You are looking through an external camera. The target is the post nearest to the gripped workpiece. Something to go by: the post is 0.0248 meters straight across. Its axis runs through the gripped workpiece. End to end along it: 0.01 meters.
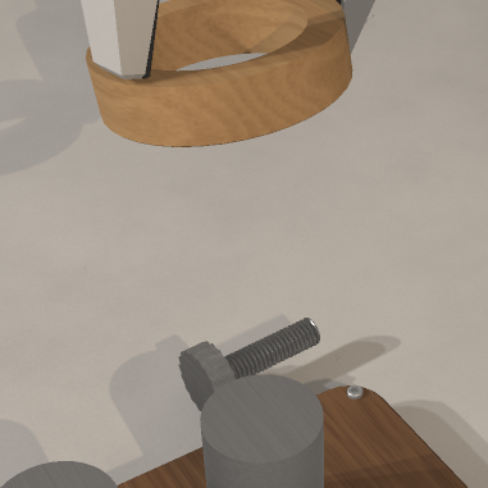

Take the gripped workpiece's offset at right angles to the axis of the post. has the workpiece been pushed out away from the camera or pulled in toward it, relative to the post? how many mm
pushed out away from the camera, 4 mm
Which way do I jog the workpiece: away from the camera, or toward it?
toward
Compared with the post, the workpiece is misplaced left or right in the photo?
Left
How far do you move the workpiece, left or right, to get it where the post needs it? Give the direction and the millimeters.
3 mm right
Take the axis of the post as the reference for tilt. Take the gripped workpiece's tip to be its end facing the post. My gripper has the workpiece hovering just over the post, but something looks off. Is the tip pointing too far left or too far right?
Too far right.
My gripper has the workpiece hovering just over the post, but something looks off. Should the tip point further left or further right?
Further left.
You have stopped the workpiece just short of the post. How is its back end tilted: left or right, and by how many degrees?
Left, 7.5°
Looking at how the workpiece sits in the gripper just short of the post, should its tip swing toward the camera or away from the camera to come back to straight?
Its tip should swing 7.4° away from the camera.
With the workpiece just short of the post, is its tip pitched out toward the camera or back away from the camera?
Out toward the camera
